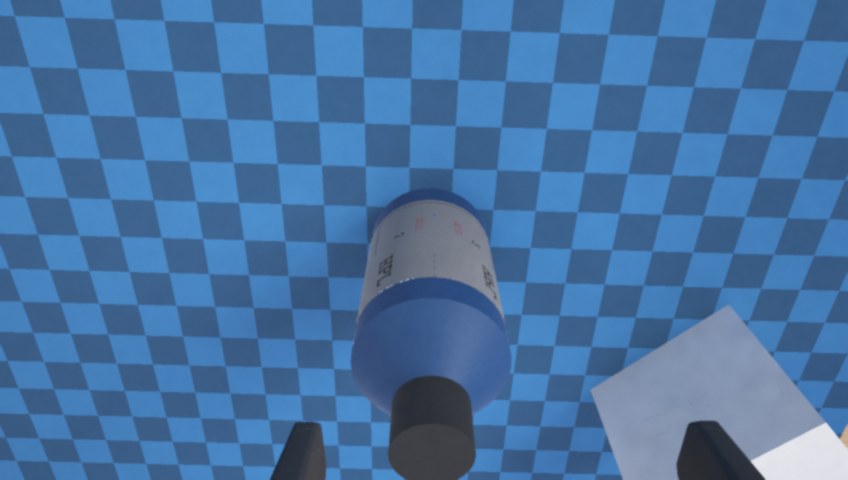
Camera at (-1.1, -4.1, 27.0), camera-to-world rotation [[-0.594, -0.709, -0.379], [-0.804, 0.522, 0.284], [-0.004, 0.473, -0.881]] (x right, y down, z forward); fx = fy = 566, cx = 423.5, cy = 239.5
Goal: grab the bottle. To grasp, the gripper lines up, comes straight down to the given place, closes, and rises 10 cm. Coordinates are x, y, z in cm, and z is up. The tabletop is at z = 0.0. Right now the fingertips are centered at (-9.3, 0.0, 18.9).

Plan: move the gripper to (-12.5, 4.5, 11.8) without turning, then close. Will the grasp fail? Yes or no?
No

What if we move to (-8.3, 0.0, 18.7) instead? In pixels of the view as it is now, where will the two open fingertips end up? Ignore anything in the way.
(291, 409) and (656, 408)

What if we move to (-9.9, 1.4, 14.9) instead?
(324, 365) and (586, 364)

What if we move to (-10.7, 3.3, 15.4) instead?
(288, 424) and (543, 424)
